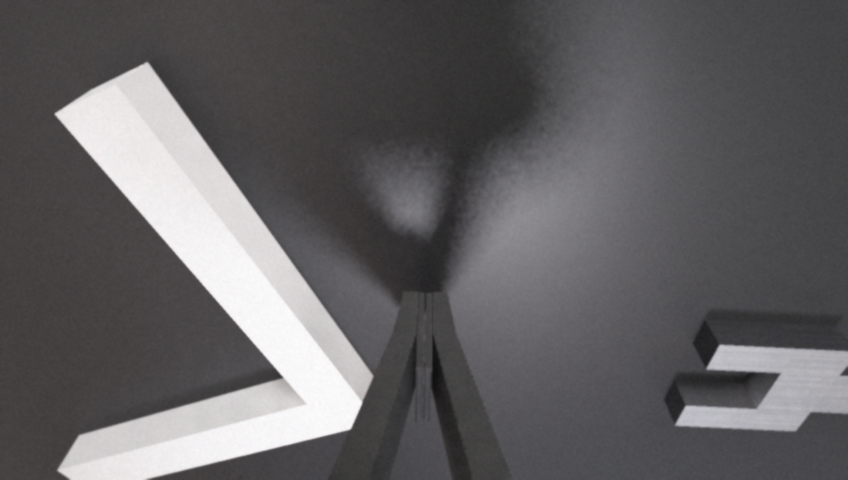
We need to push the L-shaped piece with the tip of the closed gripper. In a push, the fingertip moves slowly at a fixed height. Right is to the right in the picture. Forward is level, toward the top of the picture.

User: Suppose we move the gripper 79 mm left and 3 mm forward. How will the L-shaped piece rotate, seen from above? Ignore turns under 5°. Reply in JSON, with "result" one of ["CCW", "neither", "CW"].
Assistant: {"result": "CCW"}
